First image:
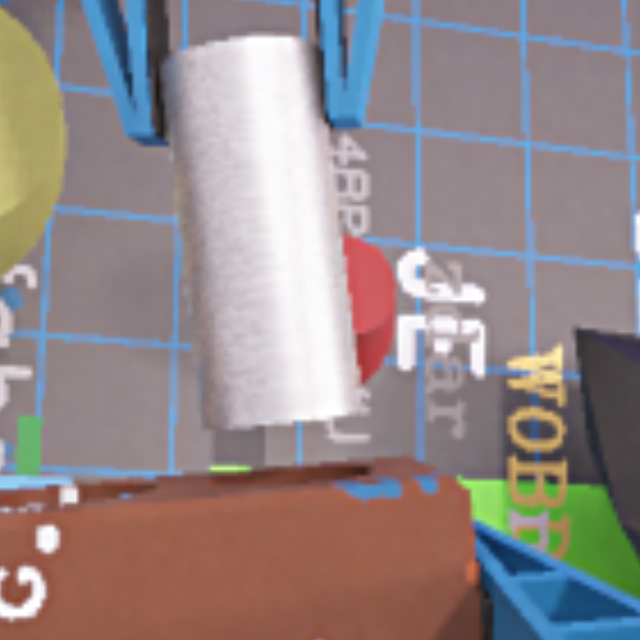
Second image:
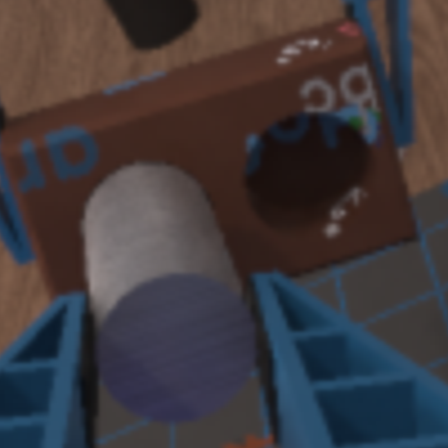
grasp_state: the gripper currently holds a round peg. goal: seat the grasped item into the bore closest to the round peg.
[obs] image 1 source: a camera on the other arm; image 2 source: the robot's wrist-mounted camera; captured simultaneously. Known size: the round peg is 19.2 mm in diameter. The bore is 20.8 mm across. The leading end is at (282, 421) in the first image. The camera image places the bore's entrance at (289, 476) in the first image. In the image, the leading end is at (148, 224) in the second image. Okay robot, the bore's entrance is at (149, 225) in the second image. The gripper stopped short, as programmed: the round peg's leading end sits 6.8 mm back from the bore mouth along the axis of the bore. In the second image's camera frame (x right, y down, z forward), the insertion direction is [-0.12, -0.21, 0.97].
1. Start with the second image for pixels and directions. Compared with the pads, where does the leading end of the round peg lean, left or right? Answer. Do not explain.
Left

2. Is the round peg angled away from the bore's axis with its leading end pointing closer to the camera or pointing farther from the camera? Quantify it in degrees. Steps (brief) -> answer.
If it were straight, the round peg would be seen about 18° from end-on
It's seen about 20° from end-on
Its back end leans 20 - 18 = 2° farther from the camera, so its leading end points closer to the camera
Final answer: Closer, 2 degrees

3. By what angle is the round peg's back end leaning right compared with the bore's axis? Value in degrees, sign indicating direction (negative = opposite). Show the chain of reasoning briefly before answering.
Leading end at (148, 224)
30 mm back along its center line: (166, 303)
If it were straight, that would be at (155, 298)
The difference has a component of 11.1 px right
At about 7.84 px/mm, that's 11.1 / 7.84 = 1.4 mm
Its back end leans asin(1.4 / 30) = 3° that way, so its leading end points left
Final answer: 3

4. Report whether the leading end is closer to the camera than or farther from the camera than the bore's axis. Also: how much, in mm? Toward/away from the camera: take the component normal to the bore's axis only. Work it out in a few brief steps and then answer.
The second image: leading end at (148, 224), bore at (149, 225)
The first image: leading end at (282, 421), bore at (289, 476)
Let g be the gap along the axis, d the offset away from the second image's camera, and s the offset to the right in the second image
s ≈ -0.1 mm
In the second image it looks -0.3 mm out along the axis: 0.32 g + 0.95 d = -0.3
In the first image it looks 6.6 mm out along the axis: 1.0 g + 0.09 d + 0.01 s = 6.6
Solving: g = 6.8 mm, d = -2.6 mm
Final answer: Closer, 2.6 mm
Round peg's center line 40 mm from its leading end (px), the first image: (242, 89)
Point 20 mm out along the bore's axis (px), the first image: (276, 311)
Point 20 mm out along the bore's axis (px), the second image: (153, 270)
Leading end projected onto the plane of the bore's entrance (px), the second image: (146, 210)
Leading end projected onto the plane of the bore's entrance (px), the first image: (287, 478)

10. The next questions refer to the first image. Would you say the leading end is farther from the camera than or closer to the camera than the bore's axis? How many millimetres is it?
Closer, 2.5 mm
